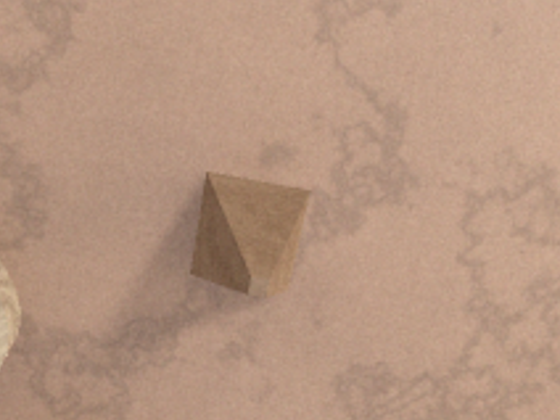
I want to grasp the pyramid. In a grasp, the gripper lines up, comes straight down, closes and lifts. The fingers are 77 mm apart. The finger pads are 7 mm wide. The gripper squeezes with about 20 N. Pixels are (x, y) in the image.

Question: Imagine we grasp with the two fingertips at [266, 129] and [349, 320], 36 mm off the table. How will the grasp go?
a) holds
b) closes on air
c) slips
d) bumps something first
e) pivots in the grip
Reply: b
